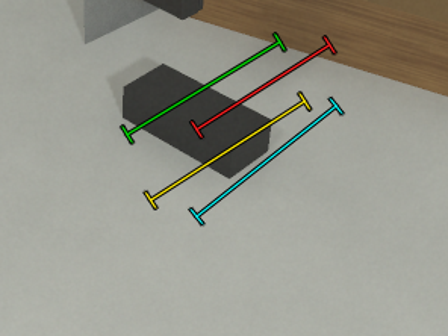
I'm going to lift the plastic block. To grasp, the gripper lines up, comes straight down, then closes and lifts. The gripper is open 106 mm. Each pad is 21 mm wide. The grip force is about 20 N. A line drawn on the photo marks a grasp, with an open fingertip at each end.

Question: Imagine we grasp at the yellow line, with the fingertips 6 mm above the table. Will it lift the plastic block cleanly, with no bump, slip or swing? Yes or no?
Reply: Yes
